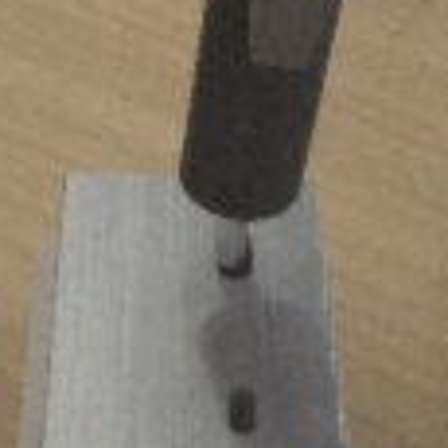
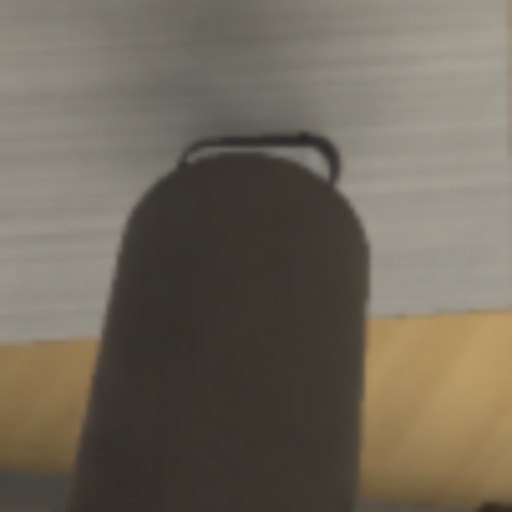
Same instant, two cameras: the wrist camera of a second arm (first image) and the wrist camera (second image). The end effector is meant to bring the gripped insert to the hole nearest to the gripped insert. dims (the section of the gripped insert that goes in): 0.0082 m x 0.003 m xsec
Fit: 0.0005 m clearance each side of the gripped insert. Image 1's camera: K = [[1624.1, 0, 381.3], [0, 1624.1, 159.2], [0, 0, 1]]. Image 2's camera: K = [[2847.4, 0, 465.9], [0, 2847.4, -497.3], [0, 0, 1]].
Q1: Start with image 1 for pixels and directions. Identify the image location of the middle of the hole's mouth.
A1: x=233, y=252
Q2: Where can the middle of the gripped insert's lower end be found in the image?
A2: x=227, y=242
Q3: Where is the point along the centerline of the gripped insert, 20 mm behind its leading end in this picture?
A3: x=254, y=103
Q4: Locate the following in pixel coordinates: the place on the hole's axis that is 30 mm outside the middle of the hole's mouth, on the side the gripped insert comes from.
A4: x=252, y=20
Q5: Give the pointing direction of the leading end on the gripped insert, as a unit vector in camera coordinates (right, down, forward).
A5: [-0.20, 0.75, 0.63]
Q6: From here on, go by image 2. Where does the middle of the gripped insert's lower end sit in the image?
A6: x=256, y=169
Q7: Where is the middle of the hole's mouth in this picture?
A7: x=259, y=169
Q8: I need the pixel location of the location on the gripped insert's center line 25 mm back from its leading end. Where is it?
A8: x=221, y=440
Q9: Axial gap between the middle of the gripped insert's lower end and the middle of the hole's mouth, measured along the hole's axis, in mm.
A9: 1.5 mm
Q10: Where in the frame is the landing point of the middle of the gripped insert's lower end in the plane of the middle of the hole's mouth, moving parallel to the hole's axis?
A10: x=256, y=157
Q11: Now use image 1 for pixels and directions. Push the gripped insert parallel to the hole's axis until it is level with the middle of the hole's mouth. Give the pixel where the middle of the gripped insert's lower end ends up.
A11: x=227, y=253
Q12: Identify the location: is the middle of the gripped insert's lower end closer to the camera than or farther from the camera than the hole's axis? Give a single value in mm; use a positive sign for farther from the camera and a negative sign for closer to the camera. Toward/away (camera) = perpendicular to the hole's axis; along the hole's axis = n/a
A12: -0.2
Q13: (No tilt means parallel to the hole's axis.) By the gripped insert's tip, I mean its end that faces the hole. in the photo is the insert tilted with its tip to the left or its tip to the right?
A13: left
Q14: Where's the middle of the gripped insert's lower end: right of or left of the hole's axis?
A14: left
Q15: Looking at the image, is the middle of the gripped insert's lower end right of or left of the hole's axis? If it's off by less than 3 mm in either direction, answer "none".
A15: none
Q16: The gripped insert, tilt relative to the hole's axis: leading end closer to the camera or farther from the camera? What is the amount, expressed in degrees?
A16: farther, 5.2°
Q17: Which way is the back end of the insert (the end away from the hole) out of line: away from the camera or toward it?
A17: Toward it
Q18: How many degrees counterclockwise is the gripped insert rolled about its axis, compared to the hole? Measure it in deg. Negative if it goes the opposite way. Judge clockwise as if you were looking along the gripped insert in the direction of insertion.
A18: -0.6
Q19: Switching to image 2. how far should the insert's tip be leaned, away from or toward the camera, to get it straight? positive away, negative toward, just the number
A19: +4.1°
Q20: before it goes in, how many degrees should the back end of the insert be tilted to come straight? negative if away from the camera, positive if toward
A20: +4.1°
